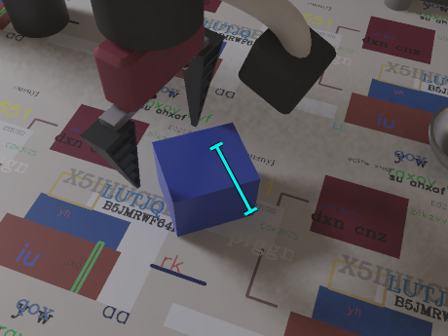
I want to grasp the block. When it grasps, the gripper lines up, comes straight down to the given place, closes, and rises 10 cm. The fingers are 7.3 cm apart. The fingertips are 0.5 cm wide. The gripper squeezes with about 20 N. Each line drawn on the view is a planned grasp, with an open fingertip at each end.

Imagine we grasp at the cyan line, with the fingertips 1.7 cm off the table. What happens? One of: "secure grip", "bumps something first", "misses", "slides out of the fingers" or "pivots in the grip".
secure grip
